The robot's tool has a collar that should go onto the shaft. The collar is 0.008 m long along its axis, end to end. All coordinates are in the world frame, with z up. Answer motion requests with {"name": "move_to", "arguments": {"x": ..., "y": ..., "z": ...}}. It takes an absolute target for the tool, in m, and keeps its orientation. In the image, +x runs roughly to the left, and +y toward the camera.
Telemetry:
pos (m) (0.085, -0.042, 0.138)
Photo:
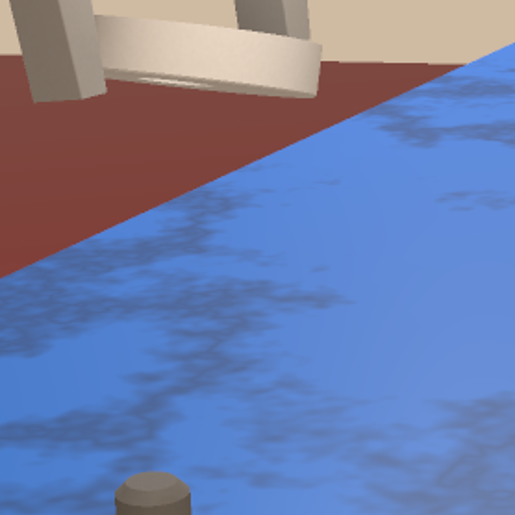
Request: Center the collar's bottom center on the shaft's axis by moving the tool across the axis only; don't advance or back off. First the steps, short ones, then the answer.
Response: Now at (0.085, -0.042, 0.138)
Move by (0.010, 0.009, 0.000)
x: 0.085 + 0.010 = 0.095
y: -0.042 + 0.009 = -0.033
z: 0.138 + 0.000 = 0.138
Answer: {"name": "move_to", "arguments": {"x": 0.095, "y": -0.033, "z": 0.138}}
